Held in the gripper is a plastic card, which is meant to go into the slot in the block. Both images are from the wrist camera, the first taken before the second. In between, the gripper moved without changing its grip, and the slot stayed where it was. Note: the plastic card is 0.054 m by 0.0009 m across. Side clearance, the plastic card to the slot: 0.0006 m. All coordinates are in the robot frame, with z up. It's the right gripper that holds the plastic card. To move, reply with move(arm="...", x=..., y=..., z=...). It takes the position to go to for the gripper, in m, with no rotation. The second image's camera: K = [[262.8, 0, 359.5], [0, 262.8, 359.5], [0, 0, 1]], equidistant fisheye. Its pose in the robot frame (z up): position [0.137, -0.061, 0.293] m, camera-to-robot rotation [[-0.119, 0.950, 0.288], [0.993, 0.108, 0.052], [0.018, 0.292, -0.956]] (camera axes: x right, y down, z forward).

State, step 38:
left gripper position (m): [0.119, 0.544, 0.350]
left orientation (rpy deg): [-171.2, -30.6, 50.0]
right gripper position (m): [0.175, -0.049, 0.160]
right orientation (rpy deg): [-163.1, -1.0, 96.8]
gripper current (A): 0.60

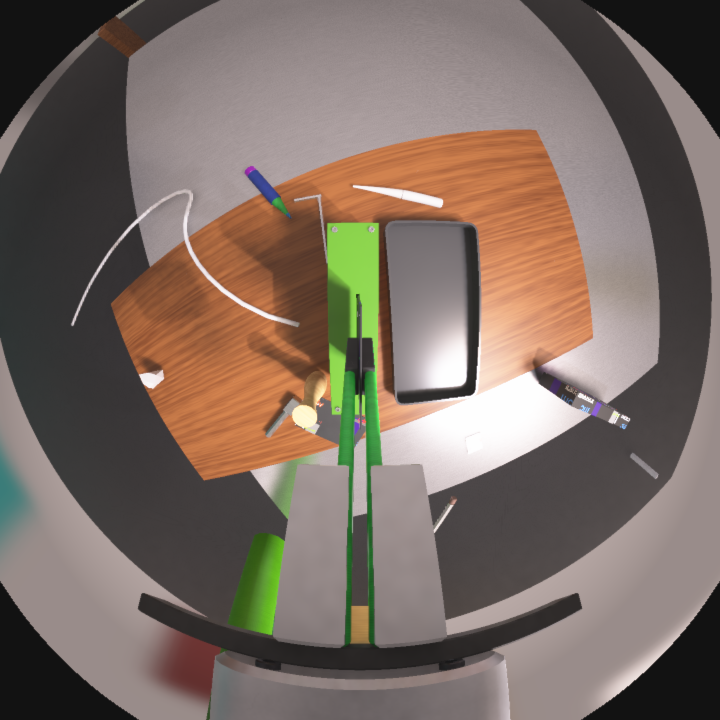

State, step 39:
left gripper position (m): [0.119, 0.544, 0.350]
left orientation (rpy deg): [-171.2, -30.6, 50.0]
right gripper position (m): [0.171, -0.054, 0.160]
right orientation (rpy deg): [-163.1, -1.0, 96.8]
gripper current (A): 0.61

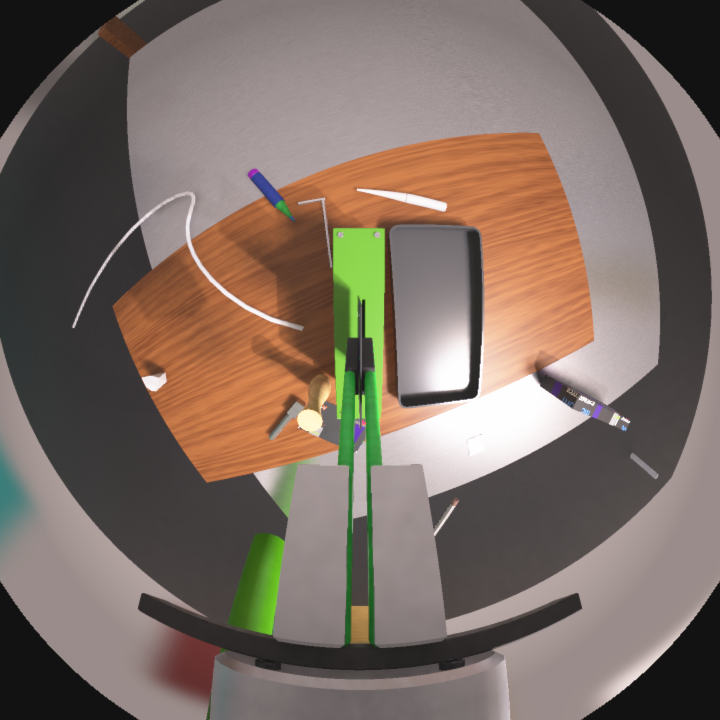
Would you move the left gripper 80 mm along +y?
move(arm="left", x=0.119, y=0.624, z=0.350)
